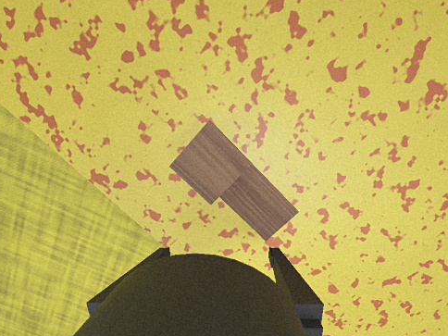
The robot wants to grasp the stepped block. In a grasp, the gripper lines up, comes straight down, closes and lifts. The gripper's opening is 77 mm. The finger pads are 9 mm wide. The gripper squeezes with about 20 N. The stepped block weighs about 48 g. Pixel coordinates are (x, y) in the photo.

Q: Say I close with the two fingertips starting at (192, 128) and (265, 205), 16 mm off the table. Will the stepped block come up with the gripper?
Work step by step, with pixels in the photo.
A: Way in: clear.
The fingers overlap it by 29 mm from their tips.
Width at the pads: 34 mm
Once gripped, the pads press on it head-on.
Weight: about 48 g
Center of mass: (228, 175), 14 mm horizontally from the middle of where it's gripped
The pads can hold that.
Answer: Yes.
